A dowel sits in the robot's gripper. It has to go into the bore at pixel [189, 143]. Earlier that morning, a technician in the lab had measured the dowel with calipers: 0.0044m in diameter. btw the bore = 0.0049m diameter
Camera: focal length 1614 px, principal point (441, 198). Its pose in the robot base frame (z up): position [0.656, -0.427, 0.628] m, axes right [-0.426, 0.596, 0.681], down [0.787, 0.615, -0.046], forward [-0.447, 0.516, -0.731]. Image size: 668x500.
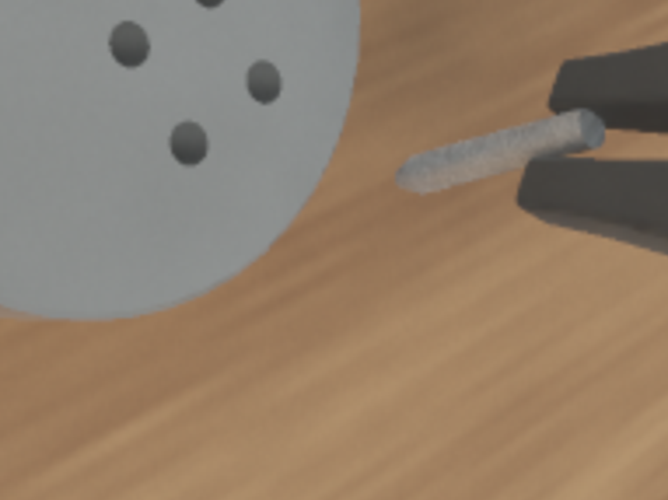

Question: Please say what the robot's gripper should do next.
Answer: Swing the dowel's tail end 8° toward the bottom of the picture and 7° to the near side, pivoting on its tip. Move the dowel 0.006 m toward the top of the picture and 0.022 m to the near side. Then slide it straight in.

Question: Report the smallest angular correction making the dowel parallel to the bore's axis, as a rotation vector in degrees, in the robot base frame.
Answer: [0, 10, 0]

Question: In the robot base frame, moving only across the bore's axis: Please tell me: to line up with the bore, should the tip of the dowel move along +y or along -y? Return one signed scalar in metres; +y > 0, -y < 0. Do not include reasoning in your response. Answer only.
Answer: -0.021

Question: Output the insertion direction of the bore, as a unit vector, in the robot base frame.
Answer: [0.00, 0.00, -1.00]

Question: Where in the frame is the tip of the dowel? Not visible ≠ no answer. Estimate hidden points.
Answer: (401, 178)

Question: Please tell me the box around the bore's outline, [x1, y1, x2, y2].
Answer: [169, 120, 208, 166]

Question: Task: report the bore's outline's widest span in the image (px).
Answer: 46 px

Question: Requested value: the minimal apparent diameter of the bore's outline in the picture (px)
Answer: 38 px

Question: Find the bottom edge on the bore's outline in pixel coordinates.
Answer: (191, 166)

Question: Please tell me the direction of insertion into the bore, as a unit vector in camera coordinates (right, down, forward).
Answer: [-0.68, 0.05, 0.73]

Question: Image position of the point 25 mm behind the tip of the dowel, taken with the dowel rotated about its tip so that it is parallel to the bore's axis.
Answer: (565, 165)

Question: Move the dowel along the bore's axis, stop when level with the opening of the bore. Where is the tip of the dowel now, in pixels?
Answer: (355, 182)
